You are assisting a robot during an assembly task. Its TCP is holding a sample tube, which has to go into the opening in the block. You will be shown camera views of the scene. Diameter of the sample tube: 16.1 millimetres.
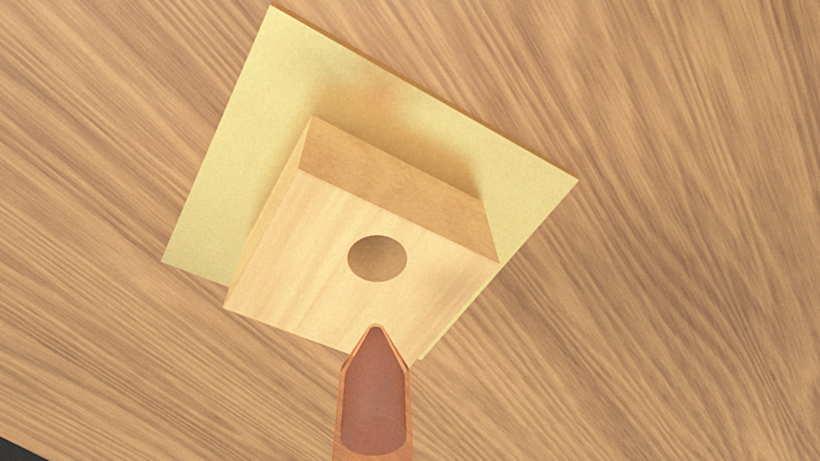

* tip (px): (375, 328)
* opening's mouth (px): (377, 259)
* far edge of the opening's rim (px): (376, 282)
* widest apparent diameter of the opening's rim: 60 px
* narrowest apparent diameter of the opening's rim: 47 px
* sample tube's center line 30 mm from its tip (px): (373, 434)
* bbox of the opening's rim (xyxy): [347, 235, 407, 282]
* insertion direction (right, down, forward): [-0.04, -0.58, 0.81]
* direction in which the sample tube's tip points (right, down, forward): [-0.03, -0.58, 0.81]
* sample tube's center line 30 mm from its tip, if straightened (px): (373, 434)
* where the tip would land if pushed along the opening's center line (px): (377, 264)
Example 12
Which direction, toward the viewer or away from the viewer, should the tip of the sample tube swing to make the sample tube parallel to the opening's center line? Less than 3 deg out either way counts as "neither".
neither
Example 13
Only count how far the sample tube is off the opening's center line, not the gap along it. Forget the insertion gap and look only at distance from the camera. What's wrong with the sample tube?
Too far from the camera.
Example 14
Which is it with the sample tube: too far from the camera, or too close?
Too far from the camera, 2.0 mm.
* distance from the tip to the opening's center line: 2.0 mm
